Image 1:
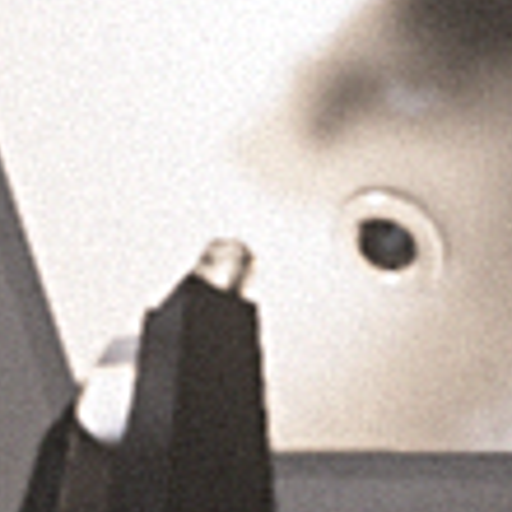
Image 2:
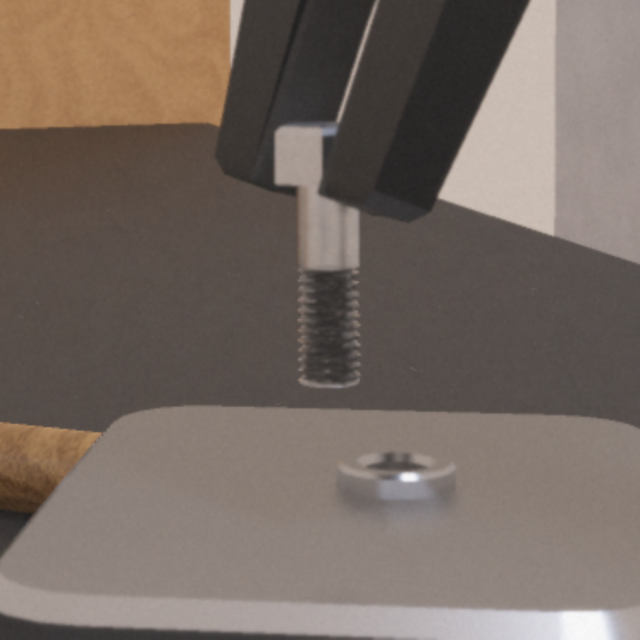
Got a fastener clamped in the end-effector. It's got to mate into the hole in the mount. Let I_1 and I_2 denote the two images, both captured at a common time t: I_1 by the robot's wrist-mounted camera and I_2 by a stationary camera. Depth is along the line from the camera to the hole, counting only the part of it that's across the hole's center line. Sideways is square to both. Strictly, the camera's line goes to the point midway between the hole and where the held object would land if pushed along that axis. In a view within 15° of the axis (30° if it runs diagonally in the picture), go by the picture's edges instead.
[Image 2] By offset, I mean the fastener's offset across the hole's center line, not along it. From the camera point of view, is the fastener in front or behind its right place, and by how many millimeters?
In front, 9 mm
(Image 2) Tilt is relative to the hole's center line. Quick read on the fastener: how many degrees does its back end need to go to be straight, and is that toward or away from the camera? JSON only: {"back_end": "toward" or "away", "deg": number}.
{"back_end": "toward", "deg": 1.9}
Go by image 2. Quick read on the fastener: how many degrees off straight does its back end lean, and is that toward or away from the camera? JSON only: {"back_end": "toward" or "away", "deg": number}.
{"back_end": "away", "deg": 1.9}
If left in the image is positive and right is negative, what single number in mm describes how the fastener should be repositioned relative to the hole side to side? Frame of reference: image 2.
-5 mm
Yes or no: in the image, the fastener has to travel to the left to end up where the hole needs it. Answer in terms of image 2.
No
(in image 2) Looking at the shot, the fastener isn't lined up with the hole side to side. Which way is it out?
Left
